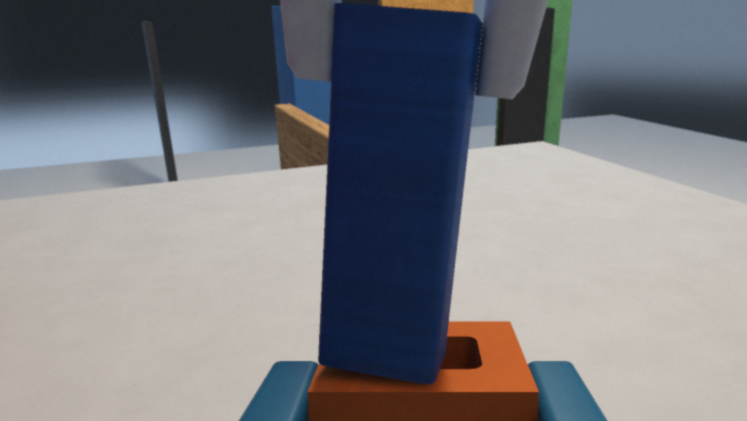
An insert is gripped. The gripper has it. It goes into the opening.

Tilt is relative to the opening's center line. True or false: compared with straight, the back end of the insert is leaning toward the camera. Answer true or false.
true

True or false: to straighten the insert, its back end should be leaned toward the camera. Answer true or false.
false

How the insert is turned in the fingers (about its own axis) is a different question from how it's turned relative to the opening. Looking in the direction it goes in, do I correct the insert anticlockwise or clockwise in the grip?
anticlockwise

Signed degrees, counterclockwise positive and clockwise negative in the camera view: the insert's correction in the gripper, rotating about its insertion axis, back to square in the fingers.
11°

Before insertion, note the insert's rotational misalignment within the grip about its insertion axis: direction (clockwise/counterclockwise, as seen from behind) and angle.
Clockwise, 11°

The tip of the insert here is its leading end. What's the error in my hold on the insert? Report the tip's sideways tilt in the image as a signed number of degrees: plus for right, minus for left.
-5°

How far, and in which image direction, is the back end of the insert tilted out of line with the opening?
5° to the right

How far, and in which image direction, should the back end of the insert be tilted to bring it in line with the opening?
5° to the left

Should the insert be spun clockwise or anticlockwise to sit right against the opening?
anticlockwise

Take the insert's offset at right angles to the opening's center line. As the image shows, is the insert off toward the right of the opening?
No

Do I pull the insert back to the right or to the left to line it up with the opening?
right

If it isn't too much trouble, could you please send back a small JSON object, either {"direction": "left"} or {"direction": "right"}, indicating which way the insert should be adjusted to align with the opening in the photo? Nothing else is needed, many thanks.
{"direction": "right"}

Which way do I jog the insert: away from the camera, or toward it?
away

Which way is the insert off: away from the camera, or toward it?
toward

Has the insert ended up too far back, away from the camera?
No
